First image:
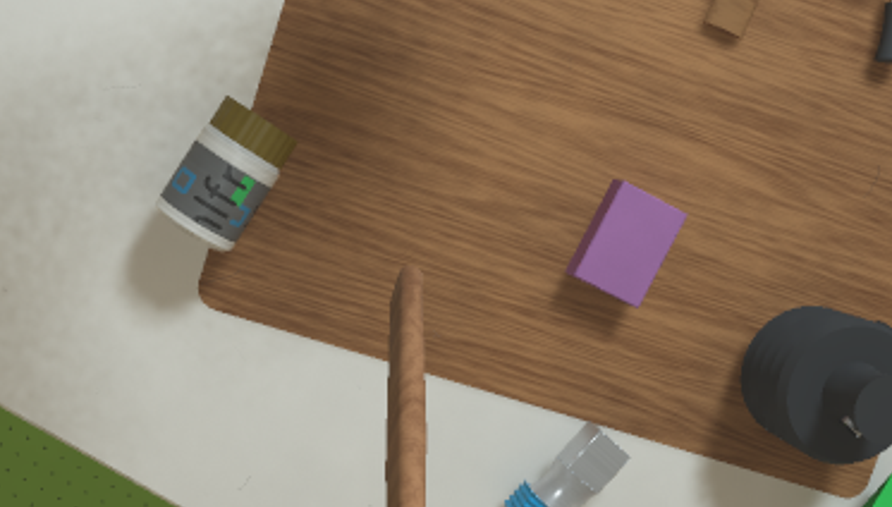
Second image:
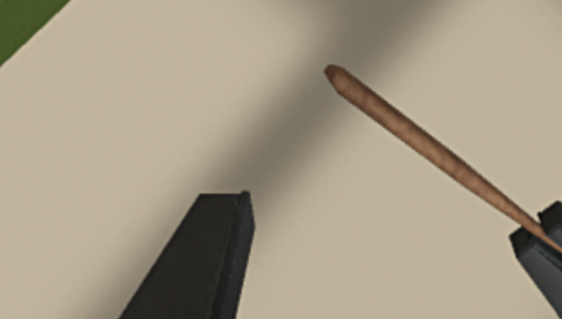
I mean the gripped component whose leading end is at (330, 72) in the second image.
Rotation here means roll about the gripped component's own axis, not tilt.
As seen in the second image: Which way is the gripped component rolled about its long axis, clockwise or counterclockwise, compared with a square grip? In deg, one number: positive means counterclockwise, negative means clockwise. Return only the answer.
+15
